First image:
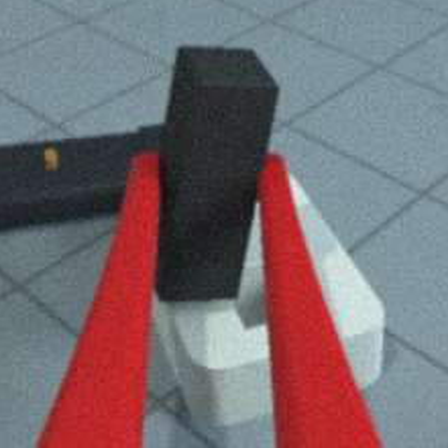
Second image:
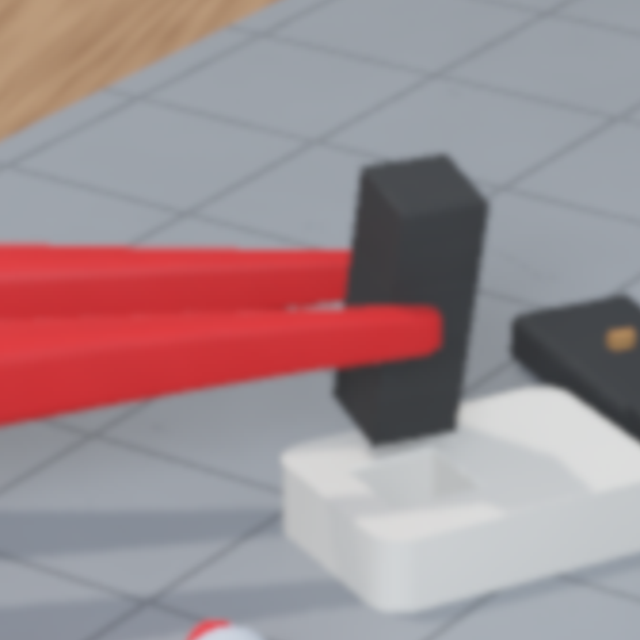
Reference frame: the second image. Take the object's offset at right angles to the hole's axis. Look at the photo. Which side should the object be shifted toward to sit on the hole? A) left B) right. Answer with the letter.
B

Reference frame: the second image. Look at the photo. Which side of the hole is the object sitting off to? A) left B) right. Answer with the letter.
A

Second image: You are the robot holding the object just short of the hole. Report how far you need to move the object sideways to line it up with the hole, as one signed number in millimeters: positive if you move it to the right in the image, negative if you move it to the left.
+3.3 mm

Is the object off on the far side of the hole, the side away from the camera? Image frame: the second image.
Yes

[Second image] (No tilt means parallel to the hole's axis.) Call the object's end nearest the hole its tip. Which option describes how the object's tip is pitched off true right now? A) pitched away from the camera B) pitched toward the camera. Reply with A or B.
A

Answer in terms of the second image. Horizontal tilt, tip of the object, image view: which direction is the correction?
Right

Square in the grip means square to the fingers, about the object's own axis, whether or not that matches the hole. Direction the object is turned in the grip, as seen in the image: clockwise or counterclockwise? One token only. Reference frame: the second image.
counterclockwise

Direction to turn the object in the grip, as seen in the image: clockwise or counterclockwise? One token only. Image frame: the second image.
clockwise

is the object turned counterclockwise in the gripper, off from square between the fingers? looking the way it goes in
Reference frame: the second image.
yes

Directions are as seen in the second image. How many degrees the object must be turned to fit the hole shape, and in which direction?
3° counterclockwise

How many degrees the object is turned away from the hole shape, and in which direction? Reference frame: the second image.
3° clockwise
